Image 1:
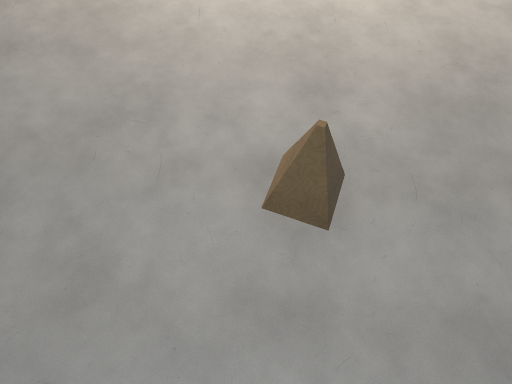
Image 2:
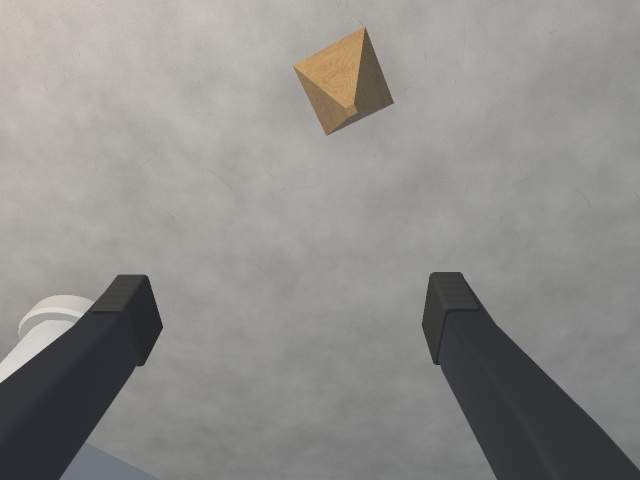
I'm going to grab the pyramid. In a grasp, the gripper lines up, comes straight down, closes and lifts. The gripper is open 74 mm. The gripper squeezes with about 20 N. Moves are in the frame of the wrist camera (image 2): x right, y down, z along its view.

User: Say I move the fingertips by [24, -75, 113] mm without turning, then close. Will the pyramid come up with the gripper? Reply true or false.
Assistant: false

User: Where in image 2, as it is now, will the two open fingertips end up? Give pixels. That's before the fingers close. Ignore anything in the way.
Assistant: [283, 138] and [413, 137]

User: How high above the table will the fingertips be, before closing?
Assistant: 55 mm
